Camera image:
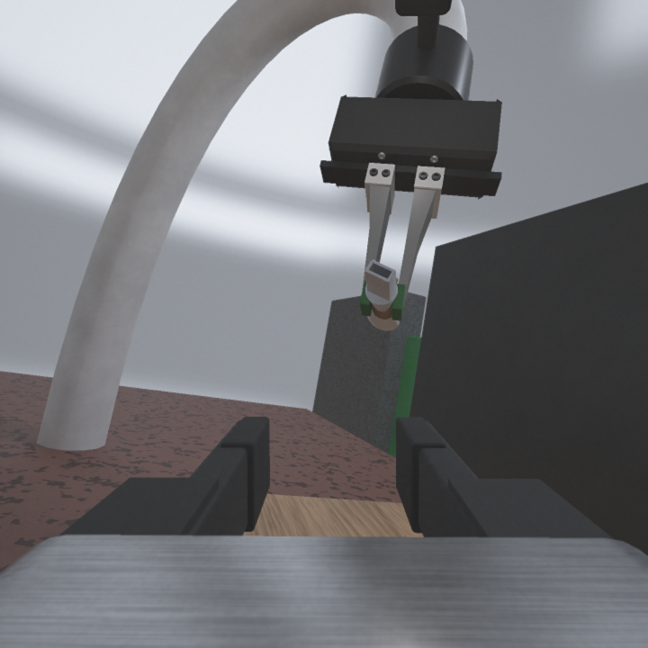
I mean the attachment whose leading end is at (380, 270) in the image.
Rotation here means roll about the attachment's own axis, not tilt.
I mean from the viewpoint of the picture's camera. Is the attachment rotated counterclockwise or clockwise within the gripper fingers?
clockwise
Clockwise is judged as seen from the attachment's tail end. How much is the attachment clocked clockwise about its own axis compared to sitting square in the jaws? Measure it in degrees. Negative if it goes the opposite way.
-19
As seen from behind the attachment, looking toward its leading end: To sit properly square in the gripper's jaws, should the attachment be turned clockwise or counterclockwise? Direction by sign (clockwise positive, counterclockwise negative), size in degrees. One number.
19
